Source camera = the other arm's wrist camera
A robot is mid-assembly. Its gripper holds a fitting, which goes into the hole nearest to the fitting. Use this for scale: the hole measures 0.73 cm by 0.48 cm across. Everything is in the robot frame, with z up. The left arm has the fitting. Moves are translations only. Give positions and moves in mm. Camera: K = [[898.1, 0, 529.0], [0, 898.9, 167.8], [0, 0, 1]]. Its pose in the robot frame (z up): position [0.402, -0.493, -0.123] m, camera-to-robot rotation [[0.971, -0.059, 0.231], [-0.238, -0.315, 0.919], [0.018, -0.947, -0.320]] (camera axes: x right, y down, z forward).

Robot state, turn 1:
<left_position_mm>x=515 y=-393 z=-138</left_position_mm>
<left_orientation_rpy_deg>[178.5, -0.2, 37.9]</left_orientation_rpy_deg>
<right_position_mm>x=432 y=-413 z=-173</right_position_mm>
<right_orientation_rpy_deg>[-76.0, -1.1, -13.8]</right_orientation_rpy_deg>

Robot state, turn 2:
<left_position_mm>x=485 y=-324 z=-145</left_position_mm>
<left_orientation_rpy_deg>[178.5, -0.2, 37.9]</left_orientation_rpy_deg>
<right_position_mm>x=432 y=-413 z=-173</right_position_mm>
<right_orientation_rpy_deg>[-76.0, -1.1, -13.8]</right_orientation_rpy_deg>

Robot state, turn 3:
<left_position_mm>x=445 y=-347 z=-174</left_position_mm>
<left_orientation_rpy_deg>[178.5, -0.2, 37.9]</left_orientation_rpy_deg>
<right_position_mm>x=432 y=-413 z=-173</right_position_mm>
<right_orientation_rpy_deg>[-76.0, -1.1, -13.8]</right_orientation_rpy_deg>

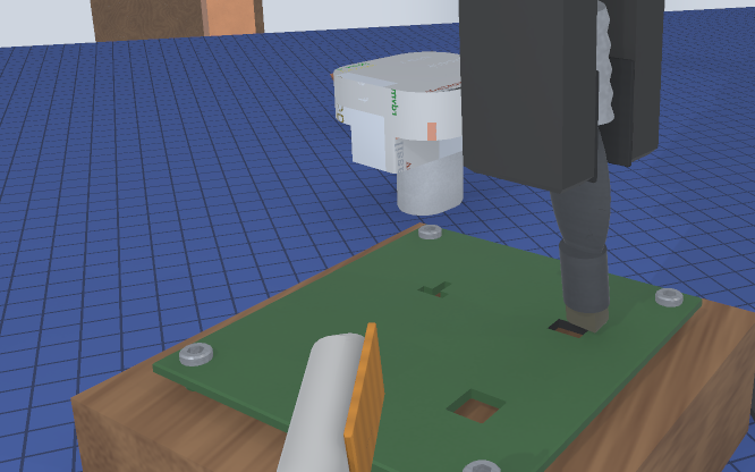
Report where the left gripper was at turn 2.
x=485 y=-324 z=-145

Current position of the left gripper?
x=445 y=-347 z=-174

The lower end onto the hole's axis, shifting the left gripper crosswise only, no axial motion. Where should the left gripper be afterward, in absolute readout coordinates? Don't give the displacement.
x=441 y=-346 z=-174

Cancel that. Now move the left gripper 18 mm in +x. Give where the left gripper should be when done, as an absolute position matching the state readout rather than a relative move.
x=463 y=-347 z=-174
